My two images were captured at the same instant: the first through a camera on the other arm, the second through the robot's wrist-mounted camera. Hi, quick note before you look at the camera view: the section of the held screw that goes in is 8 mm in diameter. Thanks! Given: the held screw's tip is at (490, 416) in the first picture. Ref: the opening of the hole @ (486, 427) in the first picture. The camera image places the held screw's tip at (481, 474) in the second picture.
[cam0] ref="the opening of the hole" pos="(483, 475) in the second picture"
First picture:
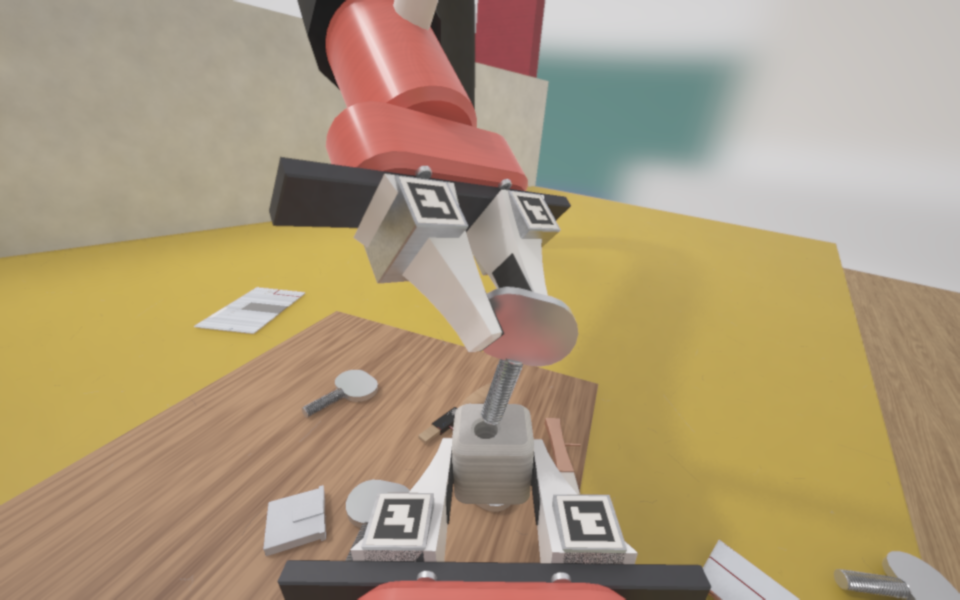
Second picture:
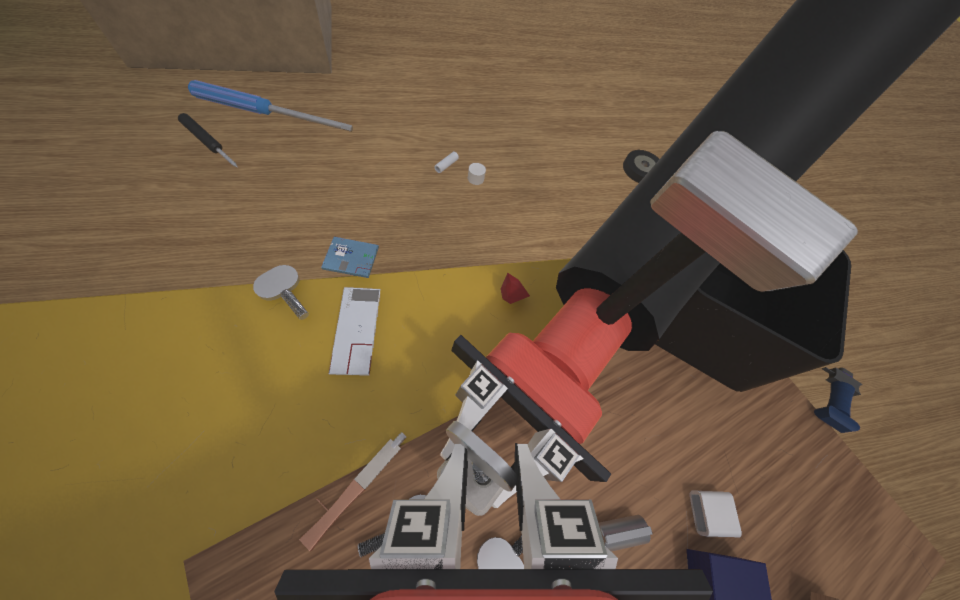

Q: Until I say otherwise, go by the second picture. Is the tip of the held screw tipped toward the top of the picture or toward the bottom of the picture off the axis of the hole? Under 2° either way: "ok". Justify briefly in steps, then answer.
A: Tip at (481, 474)
30 mm back along its center line: (481, 460)
If it were straight, that would be at (495, 474)
The difference has a component of 14.7 px toward the top of the picture
At about 2.73 px/mm, that's 14.7 / 2.73 = 5.4 mm
Its tail end leans asin(5.4 / 30) = 10° that way, so its tip points toward the bottom of the picture
Answer: down
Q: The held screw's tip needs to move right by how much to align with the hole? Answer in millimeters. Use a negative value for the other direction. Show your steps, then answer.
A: Tip at (481, 474), hole at (483, 475)
Gap along the axis ≈ 4.5 mm
Pushed straight in, it lands at (480, 474)
Its miss has a component of 3.5 px left
Scale that way ≈ 2.04 px/mm
Offset = 3.5 / 2.04 = 1.7 mm
Answer: 1.7
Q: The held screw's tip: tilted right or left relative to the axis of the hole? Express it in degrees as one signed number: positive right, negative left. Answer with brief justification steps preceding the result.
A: Tip at (481, 474)
30 mm back along its center line: (481, 460)
If it were straight, that would be at (495, 474)
The difference has a component of 13.7 px left
At about 2.44 px/mm, that's 13.7 / 2.44 = 5.6 mm
Its tail end leans asin(5.6 / 30) = 11° that way, so its tip points right
Answer: 11
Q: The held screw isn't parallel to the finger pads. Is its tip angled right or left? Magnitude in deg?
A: 0°
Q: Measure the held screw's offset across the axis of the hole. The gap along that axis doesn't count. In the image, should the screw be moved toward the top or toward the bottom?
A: Bottom
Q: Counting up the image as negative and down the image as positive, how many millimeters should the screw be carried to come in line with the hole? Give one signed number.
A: +0.6 mm
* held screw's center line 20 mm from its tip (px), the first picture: (507, 373)
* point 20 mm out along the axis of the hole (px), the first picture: (486, 383)
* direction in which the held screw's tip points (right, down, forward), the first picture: [-0.26, 0.86, 0.43]
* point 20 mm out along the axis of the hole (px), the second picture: (492, 476)
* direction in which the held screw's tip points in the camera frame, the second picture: [0.00, 0.57, 0.82]
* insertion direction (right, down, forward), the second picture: [-0.19, 0.41, 0.89]
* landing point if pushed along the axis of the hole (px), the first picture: (490, 426)
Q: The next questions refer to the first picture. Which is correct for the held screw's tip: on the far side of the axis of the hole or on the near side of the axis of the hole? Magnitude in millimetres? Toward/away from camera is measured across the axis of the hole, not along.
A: 0.7 mm to the far side
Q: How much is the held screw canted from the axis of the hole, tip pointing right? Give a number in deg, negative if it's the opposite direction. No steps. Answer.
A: -15
